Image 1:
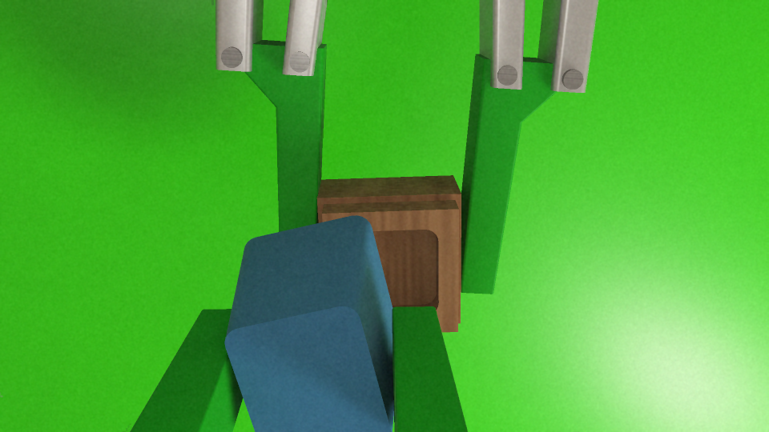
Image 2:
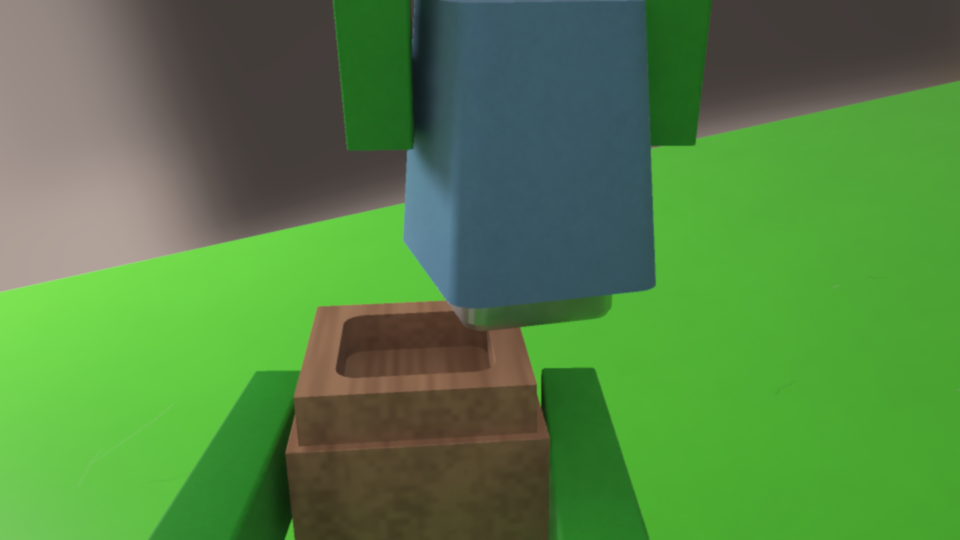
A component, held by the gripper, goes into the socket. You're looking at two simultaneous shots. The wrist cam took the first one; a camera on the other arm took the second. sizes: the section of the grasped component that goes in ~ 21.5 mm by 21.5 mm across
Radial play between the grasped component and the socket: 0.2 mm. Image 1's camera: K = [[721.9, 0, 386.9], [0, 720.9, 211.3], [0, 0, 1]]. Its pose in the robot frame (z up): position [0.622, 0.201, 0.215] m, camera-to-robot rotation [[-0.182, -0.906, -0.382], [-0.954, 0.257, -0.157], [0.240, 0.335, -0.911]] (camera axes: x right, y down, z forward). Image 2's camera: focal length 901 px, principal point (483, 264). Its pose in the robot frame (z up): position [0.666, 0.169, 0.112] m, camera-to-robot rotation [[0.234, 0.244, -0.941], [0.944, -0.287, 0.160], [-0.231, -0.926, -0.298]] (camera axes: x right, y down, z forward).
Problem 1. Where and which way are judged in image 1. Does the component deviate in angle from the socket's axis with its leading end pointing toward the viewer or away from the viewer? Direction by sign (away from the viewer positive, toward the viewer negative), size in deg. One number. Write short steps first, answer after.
If it were straight, the component would be seen about 24° from end-on
It's seen about 26° from end-on
Its back end leans 26 - 24 = 2° away from the viewer, so its leading end points toward the viewer
So: -2
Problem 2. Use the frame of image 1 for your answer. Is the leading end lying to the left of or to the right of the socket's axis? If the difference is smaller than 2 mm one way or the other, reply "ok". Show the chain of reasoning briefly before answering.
Leading end at (326, 286), socket at (392, 274)
Gap along the axis ≈ 5.7 mm
Pushed straight in, it lands at (327, 276)
Its miss has a component of 64.5 px to the left
Scale that way ≈ 4.25 px/mm
Offset = 64.5 / 4.25 = 15.2 mm
So: left
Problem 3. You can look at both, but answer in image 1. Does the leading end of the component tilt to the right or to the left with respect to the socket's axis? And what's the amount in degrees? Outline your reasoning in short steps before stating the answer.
Leading end at (326, 286)
30 mm back along its center line: (315, 355)
If it were straight, that would be at (318, 352)
The difference has a component of 2.6 px to the left
At about 5.33 px/mm, that's 2.6 / 5.33 = 0.5 mm
Its back end leans asin(0.5 / 30) = 1° that way, so its leading end points to the right
So: 1° right
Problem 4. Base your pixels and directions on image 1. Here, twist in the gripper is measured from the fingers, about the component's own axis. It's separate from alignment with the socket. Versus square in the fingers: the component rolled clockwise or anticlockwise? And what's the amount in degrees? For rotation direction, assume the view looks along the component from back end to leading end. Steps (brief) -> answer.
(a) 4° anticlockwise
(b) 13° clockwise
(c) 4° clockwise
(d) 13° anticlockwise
Across its leading end, its midline runs from (283, 296) to (370, 277)
Square in the fingers, that would run from (281, 287) to (371, 286)
So it's rolled about 13° anticlockwise
So: d
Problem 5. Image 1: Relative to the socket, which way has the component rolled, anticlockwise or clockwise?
anticlockwise
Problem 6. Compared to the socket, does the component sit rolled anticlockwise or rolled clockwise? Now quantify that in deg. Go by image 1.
12° anticlockwise
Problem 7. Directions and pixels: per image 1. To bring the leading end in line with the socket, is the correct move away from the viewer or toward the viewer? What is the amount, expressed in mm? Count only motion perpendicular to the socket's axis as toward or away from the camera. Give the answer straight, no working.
0.8 mm toward
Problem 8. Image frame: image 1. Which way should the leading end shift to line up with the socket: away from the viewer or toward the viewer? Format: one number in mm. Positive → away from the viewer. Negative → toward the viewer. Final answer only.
-0.8
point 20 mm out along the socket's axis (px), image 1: (395, 311)
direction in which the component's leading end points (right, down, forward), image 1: [-0.01, -0.33, 0.94]
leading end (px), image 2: (519, 299)
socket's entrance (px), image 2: (415, 341)
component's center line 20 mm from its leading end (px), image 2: (520, 163)
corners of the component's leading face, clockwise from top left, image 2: (434, 284), (560, 271), (613, 316), (469, 333)
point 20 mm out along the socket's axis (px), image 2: (409, 208)
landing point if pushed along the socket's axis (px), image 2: (519, 336)
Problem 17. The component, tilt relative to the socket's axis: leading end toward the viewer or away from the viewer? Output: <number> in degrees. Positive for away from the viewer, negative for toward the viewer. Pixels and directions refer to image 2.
-1
